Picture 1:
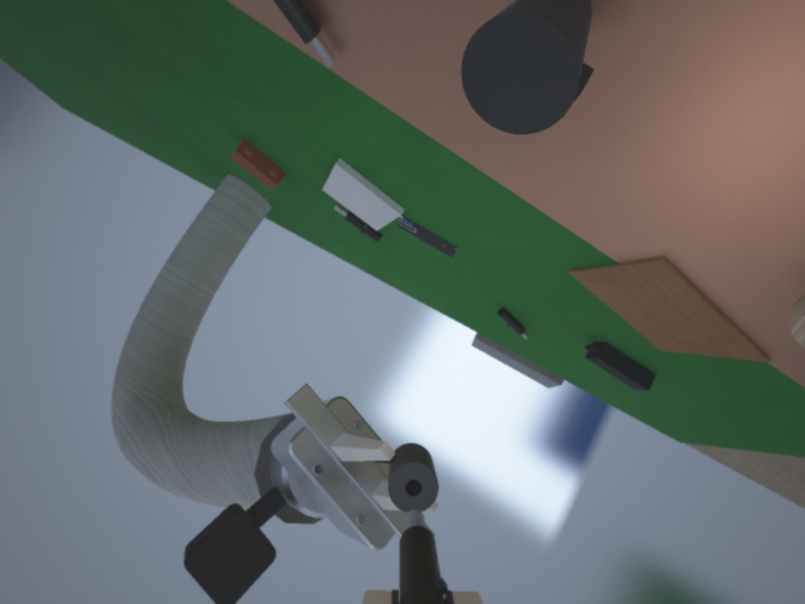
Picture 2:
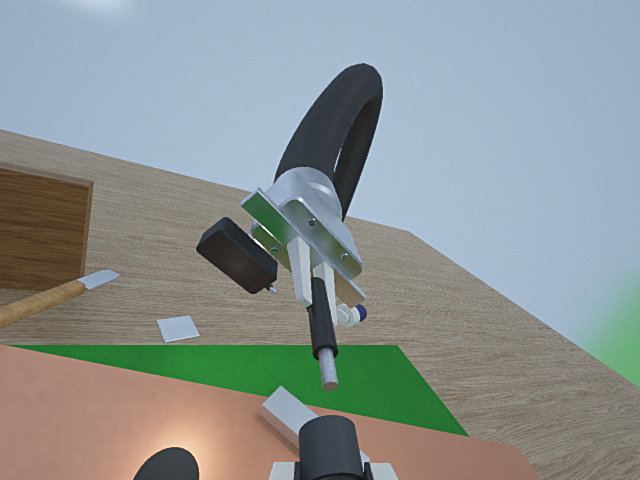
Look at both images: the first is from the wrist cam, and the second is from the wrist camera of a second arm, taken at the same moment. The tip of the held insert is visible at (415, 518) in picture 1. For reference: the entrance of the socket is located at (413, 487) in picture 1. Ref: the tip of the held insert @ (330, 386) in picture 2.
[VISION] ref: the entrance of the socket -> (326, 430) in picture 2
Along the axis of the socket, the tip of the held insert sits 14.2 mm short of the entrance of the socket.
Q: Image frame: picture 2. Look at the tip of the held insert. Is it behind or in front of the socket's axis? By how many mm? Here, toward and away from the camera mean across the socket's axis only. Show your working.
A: Picture 2: leading end at (330, 386), socket at (326, 430)
Picture 1: leading end at (415, 518), socket at (413, 487)
Let g be the gap along the axis, d the offset away from picture 2's camera, and s the offset to the right in picture 2
s ≈ 3.2 mm
In picture 2 it looks 13.6 mm out along the axis: 0.9 g - 0.44 d + 0.01 s = 13.6
In picture 1 it looks -0.3 mm across the axis (right is positive): 0.89 d + 0.45 s = -0.3
Solving: g = 14.1 mm, d = -2.0 mm
=> In front, 2.0 mm
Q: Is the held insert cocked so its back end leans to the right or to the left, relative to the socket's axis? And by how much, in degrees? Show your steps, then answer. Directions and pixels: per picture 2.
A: Leading end at (330, 386)
50 mm back along its center line: (317, 296)
If it were straight, that would be at (318, 296)
The difference has a component of 1.2 px to the left
At about 1.92 px/mm, that's 1.2 / 1.92 = 0.6 mm
Its back end leans asin(0.6 / 50) = 1° that way, so its leading end points to the right
=> Left, 1°
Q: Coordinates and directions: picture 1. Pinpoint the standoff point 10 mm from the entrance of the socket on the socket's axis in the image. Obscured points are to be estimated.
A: (414, 500)
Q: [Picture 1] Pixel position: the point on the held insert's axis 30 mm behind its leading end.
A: (420, 578)
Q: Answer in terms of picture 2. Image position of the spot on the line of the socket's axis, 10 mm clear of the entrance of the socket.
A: (323, 401)
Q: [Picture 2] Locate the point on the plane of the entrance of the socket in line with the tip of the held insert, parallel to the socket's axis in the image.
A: (335, 425)
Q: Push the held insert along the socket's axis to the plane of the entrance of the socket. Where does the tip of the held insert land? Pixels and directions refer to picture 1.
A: (413, 498)
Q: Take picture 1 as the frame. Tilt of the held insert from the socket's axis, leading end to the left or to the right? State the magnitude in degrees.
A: 0°
